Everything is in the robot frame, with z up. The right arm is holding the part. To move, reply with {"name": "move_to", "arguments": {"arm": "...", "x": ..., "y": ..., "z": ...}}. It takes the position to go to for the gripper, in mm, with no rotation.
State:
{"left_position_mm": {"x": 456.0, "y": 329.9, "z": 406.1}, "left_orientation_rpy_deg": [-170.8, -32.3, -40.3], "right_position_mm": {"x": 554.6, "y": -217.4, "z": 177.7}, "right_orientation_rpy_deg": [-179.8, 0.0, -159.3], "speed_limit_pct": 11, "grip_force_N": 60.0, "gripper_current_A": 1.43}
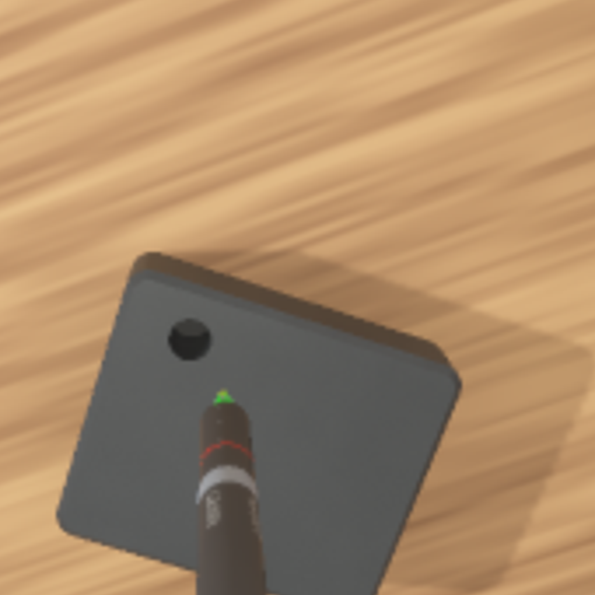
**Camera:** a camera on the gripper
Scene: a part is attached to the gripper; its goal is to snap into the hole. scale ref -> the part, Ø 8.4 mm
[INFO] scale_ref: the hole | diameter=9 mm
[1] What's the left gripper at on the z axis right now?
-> 406.1 mm

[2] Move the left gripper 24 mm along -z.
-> {"name": "move_to", "arguments": {"arm": "left", "x": 456.0, "y": 329.9, "z": 382.1}}

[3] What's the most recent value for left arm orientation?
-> [-170.8, -32.3, -40.3]
